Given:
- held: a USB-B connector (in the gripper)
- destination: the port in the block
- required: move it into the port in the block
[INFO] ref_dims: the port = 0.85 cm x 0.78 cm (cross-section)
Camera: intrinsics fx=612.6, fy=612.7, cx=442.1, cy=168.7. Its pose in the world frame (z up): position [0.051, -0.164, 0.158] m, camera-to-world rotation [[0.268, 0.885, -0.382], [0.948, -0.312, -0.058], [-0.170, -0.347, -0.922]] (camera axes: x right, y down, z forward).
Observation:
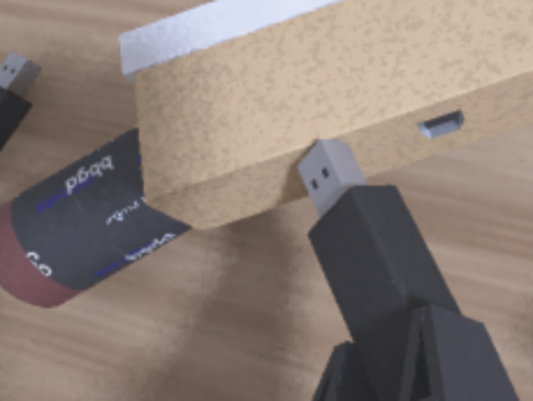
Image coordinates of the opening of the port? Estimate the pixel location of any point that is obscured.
(442, 125)

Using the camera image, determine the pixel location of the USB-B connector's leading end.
(324, 152)

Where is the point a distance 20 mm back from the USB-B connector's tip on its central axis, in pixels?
(369, 248)

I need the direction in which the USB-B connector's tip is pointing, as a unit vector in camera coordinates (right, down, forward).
[-0.45, -0.81, 0.38]

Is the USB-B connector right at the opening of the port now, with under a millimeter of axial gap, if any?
yes

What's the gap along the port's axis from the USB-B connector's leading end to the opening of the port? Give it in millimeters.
1 mm

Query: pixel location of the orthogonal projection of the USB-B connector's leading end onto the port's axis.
(443, 129)

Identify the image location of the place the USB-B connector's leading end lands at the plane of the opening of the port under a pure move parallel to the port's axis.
(323, 147)

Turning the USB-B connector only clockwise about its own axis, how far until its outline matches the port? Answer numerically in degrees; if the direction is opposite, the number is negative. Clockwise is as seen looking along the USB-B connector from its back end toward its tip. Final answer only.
35

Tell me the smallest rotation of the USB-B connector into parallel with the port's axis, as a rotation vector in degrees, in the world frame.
[0, -1, -11]

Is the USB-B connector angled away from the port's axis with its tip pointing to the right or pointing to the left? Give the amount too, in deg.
left, 11 degrees

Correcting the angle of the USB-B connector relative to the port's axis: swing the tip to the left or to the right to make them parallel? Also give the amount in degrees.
right, 11 degrees

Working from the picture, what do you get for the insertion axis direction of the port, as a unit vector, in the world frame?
[-1.00, 0.00, 0.00]

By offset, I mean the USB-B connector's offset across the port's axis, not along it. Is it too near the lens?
Yes

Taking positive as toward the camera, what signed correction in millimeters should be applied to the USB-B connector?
-3 mm
